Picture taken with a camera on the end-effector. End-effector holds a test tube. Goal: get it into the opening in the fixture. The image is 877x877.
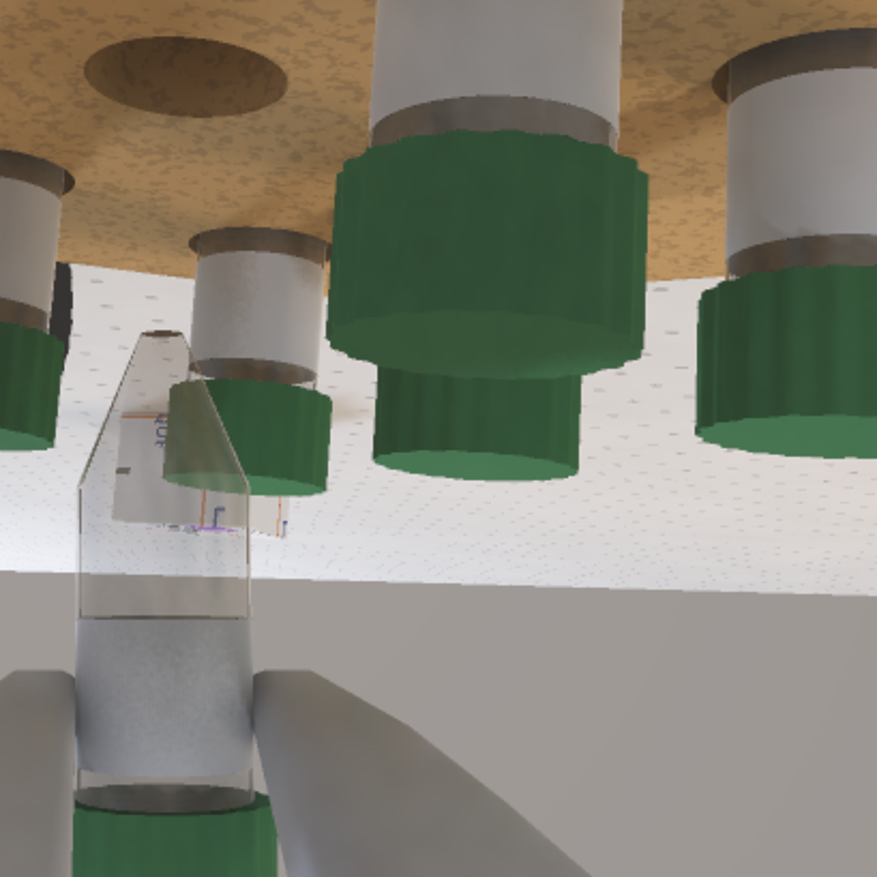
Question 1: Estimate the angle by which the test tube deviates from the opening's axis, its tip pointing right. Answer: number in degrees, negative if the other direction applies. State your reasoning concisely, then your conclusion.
Tip at (161, 333)
30 mm back along its center line: (163, 655)
If it were straight, that would be at (133, 654)
The difference has a component of 30.5 px right
At about 10.92 px/mm, that's 30.5 / 10.92 = 2.8 mm
Its rear end leans asin(2.8 / 30) = 5° that way, so its tip points left
=> -5

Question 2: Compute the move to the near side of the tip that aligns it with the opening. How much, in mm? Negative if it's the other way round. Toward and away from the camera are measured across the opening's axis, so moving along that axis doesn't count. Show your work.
Tip at (161, 333), opening at (185, 79)
Gap along the axis ≈ 22.1 mm
Pushed straight in, it lands at (181, 113)
Its miss has a component of 34.0 px to the far side
Scale that way ≈ 3.97 px/mm
Offset = 34.0 / 3.97 = 8.6 mm
=> +8.6

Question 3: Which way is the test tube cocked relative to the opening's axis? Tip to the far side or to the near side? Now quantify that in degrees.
3 degrees to the near side

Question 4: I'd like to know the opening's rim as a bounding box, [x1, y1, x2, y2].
[84, 36, 288, 117]

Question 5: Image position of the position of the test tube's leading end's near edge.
(162, 330)

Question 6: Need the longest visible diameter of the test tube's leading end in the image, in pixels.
42

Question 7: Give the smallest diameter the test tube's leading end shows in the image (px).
7
